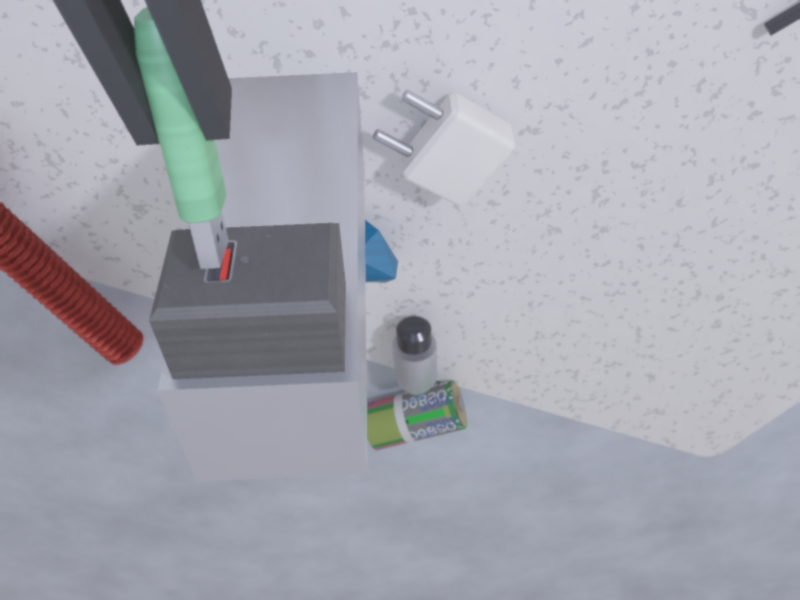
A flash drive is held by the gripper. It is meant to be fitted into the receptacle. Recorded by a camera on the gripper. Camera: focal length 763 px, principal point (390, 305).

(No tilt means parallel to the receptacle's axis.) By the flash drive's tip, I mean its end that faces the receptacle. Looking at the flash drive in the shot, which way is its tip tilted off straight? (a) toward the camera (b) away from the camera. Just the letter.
a
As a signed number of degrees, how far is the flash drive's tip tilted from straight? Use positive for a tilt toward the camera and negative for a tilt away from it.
+11.8°
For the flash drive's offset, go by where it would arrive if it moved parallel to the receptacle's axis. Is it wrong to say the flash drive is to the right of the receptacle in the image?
Yes
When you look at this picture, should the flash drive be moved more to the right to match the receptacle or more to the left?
right
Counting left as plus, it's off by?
0.9 mm
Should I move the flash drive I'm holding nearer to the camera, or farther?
I should move it nearer.
